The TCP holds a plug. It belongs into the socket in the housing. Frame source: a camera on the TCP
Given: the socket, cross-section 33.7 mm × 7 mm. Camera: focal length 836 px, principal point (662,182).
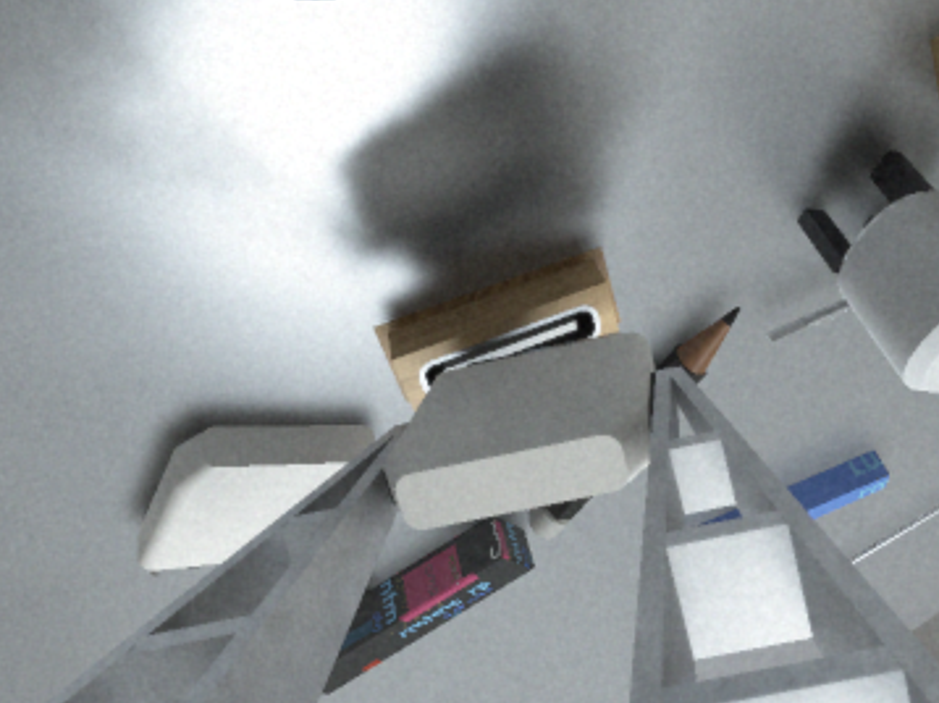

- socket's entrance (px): (512,351)
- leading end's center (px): (549,362)
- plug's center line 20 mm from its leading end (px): (533,412)
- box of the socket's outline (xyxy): [426, 311, 594, 392]
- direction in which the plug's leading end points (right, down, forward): [0.00, -0.21, 0.98]
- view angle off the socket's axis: 37°
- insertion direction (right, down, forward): [-0.34, -0.41, 0.84]
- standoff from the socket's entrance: 6.7 mm
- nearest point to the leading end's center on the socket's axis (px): (519,372)
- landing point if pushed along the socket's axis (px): (541,341)

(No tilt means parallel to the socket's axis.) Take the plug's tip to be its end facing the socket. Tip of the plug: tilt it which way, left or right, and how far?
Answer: 16° to the left

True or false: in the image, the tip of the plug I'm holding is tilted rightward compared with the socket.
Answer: True

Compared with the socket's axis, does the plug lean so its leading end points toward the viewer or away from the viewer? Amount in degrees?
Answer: 18° away

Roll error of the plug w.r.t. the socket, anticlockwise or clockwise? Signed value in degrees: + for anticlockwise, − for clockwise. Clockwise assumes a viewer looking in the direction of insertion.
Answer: -1

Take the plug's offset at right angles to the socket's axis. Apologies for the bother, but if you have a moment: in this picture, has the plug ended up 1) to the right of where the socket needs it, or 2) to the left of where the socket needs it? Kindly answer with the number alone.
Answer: 1

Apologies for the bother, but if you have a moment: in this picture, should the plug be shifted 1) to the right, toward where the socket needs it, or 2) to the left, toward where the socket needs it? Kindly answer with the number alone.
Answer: 2
